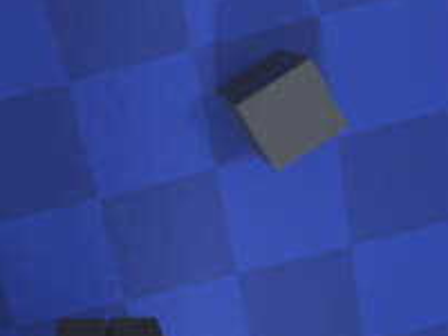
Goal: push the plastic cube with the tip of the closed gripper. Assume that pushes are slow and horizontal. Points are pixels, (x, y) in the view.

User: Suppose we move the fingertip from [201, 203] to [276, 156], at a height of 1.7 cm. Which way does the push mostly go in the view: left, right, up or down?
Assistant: right

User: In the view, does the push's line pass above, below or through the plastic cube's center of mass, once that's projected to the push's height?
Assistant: Below it

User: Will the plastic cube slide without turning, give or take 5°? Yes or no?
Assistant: No
